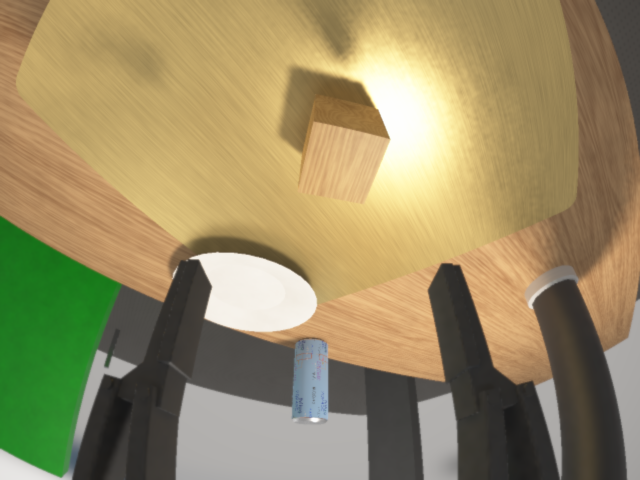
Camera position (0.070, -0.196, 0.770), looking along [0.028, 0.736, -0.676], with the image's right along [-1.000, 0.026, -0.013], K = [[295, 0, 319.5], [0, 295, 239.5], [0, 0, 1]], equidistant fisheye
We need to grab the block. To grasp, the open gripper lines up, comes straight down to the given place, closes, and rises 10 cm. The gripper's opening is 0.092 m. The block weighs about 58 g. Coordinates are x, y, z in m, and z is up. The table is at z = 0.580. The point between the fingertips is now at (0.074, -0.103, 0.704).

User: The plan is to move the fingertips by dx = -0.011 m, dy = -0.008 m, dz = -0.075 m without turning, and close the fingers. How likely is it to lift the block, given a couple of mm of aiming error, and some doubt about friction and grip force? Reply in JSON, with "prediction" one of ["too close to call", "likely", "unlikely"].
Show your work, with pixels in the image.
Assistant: Open fingertips: (258, 155) and (421, 159)
Their height above the table: 0.049 m
Way in: clear.
Between the pads: nothing. They close 0.004 m short of it.
Answer: {"prediction": "unlikely"}

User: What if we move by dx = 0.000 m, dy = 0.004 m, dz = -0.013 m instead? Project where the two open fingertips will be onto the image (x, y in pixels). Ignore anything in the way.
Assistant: (216, 254) and (424, 258)

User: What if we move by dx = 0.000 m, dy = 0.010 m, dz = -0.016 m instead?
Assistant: (221, 257) and (420, 260)

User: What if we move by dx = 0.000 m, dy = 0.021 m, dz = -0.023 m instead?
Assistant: (231, 261) and (412, 263)

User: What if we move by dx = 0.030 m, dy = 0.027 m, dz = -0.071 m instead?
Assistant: (206, 208) and (348, 209)
